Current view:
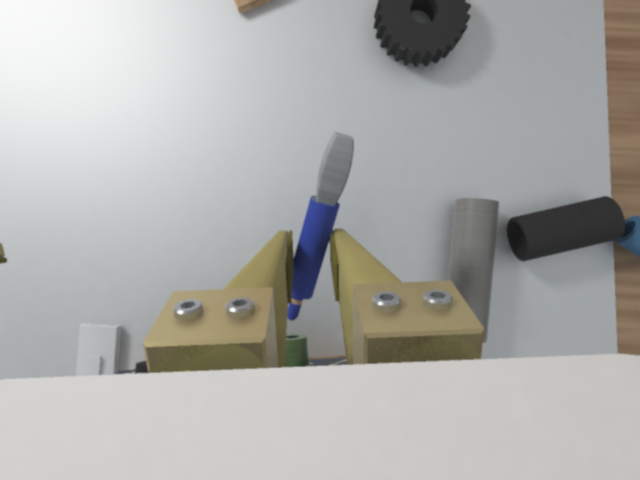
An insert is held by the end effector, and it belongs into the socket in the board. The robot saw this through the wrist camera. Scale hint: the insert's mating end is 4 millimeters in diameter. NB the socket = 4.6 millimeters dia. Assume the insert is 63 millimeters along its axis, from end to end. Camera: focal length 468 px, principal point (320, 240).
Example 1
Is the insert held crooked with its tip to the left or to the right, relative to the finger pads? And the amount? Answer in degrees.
16.9° left

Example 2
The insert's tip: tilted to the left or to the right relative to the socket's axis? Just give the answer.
Left

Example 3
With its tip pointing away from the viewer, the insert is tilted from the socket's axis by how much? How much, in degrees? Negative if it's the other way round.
23.0

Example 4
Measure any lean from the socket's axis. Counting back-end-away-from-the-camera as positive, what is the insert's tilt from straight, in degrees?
-23.0 degrees

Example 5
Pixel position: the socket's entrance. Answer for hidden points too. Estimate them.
(292, 336)

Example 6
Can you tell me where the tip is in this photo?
(291, 318)

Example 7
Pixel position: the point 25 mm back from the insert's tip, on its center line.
(310, 251)

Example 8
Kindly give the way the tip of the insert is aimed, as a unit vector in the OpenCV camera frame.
[-0.26, 0.90, 0.34]

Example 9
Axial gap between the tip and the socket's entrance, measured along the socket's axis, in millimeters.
6.1 mm

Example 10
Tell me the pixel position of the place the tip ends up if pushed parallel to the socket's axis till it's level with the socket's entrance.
(292, 336)

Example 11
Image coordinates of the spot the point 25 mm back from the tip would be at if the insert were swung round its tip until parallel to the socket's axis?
(287, 243)
